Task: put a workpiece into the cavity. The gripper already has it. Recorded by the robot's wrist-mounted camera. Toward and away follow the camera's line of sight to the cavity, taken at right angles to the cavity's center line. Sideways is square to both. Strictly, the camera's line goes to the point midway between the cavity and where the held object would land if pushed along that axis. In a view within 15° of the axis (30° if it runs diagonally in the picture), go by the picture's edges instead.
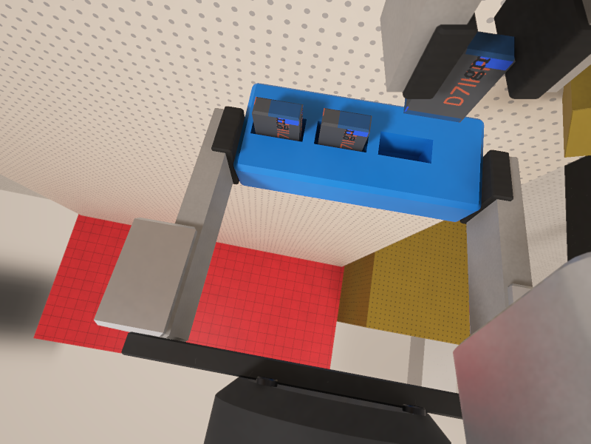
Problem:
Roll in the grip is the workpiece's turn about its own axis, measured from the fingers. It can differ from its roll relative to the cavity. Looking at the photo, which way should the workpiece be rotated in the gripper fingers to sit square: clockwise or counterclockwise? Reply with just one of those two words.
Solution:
counterclockwise
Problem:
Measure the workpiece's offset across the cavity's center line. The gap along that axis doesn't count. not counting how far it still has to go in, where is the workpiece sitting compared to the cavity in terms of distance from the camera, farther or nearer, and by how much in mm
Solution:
nearer, 0.8 mm
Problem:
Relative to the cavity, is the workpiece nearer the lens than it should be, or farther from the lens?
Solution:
Nearer
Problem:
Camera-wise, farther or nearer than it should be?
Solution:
Nearer
